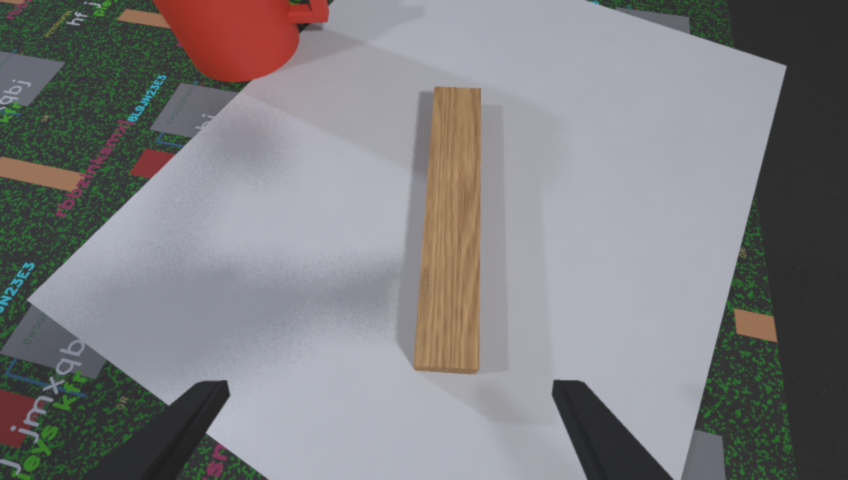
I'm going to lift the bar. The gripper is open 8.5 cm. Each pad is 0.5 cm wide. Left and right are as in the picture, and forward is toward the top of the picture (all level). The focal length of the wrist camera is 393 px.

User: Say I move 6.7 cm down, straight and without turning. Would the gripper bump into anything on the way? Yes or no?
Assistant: No

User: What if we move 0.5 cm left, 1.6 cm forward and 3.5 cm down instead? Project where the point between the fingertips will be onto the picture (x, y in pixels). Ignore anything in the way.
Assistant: (385, 348)

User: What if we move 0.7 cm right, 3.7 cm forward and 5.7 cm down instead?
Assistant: (420, 307)

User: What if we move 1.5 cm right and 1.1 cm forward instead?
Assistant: (445, 344)

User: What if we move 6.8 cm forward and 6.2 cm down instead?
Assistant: (406, 246)
